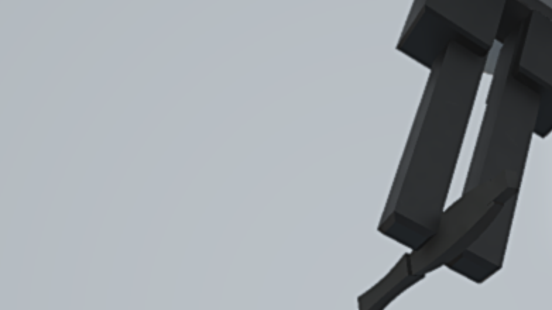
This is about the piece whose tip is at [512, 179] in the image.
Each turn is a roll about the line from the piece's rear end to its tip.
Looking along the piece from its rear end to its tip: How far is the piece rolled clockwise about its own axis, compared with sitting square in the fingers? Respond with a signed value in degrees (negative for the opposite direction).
23
